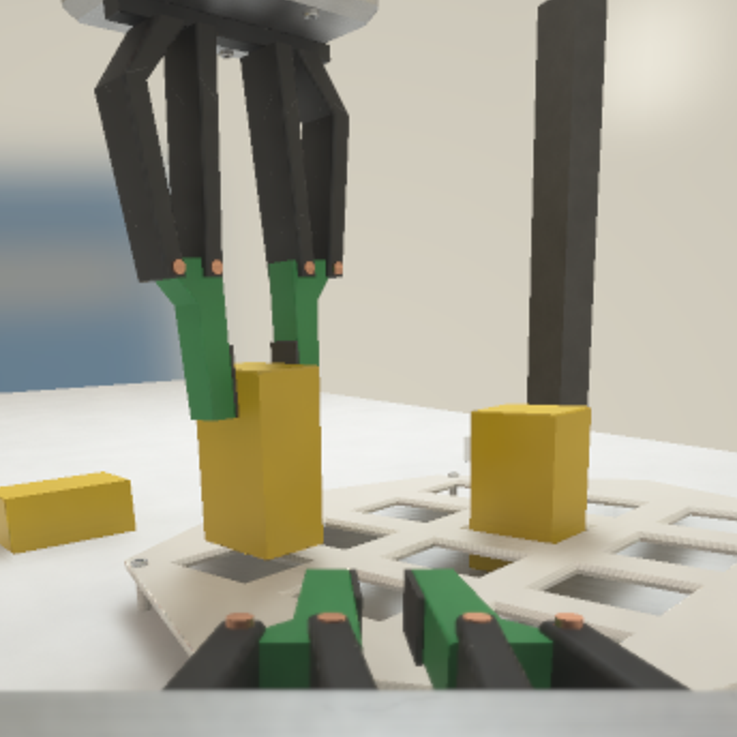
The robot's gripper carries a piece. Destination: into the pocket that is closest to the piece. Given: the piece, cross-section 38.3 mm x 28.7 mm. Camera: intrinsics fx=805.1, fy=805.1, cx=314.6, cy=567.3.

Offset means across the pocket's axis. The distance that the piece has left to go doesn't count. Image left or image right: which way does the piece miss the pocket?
Image right
